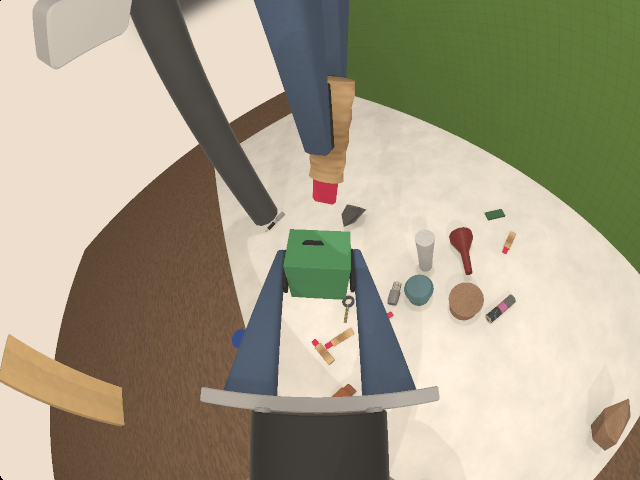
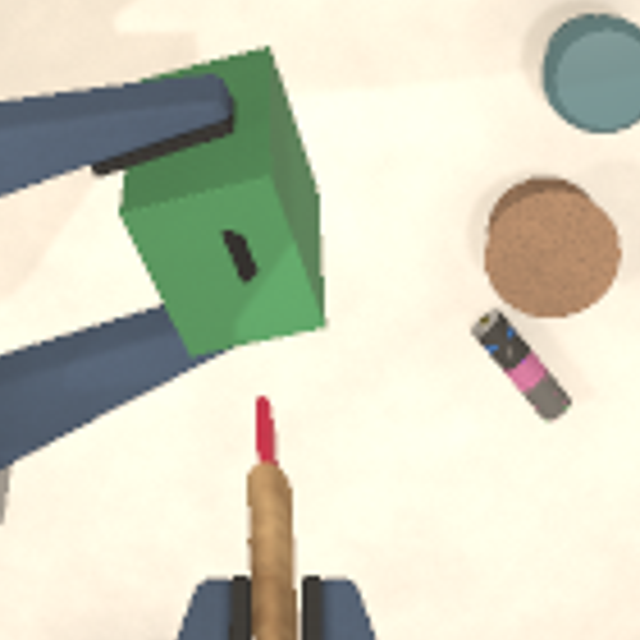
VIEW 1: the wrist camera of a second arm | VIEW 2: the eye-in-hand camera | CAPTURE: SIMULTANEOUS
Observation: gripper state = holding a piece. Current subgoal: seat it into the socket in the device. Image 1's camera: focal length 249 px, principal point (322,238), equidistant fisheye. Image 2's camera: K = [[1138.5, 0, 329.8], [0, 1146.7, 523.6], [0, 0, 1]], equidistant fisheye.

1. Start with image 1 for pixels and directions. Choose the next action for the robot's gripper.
Tilt the piece's back end 3 degrees left, pivoting on its leading end. Twist it 10 degrees counterclockwise, as seen from its back end. Shift the piece 5.1 mm left and 1.4 mm to the near side. Then guide it straight in.
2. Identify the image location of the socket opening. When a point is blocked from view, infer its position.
(313,242)
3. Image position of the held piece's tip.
(324,201)
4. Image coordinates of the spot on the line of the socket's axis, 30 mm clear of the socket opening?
(310,192)
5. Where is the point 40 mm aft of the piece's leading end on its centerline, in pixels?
(332,101)
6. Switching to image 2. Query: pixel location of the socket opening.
(241,255)
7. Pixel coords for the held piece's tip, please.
(266,412)
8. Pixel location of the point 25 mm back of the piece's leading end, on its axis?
(273,592)
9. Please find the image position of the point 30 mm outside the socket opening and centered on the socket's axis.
(239,429)
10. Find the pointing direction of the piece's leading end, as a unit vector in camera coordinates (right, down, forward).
[-0.06, -0.85, 0.52]
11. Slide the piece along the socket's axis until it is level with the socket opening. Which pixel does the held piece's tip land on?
(265,278)
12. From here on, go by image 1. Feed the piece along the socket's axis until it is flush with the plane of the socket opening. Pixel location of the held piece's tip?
(324,239)
